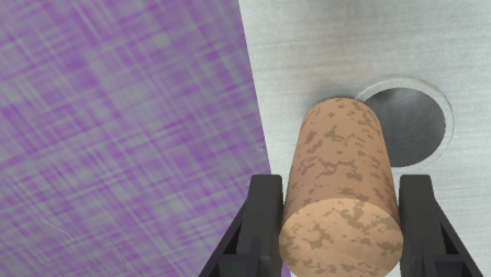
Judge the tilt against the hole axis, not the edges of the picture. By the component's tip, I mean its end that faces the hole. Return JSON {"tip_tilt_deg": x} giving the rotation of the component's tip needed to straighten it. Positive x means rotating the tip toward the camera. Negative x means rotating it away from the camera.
{"tip_tilt_deg": -2}
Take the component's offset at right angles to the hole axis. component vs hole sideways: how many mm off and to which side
15 mm, left
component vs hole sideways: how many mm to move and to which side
15 mm, right
